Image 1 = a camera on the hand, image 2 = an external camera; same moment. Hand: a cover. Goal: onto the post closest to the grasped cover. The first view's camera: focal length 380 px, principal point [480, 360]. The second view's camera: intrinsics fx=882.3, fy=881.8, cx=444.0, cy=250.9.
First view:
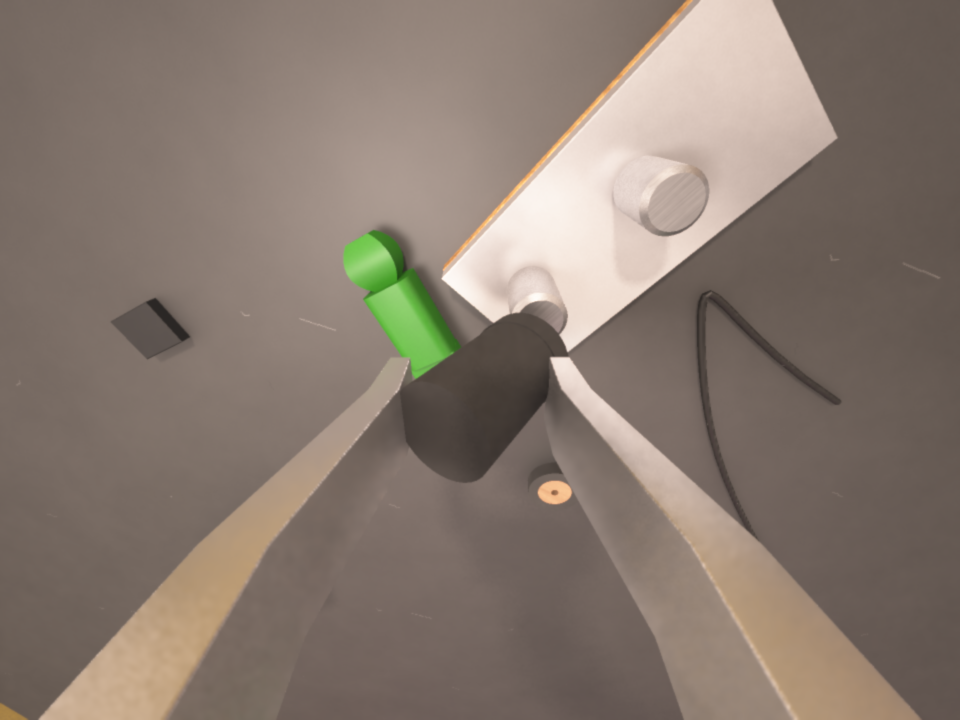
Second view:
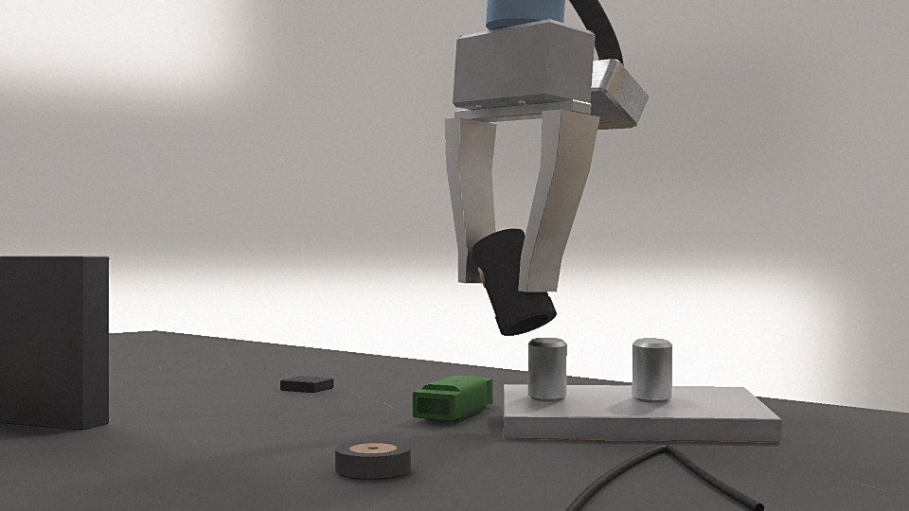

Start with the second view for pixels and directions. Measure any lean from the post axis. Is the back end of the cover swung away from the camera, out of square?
Yes
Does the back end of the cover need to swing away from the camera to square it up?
No
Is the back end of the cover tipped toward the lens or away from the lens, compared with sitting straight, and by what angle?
Away from the lens, 26°
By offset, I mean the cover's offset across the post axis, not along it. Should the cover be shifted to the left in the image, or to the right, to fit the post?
It should be shifted to the right.
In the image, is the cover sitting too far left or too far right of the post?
Left
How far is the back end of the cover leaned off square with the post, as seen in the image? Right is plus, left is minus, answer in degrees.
-20°
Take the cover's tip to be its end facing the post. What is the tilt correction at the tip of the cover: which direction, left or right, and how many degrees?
Left, 20°
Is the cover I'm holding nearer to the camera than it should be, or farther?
It's nearer than it should be.
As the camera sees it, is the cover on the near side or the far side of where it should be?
the near side
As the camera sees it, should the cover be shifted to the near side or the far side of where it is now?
the far side
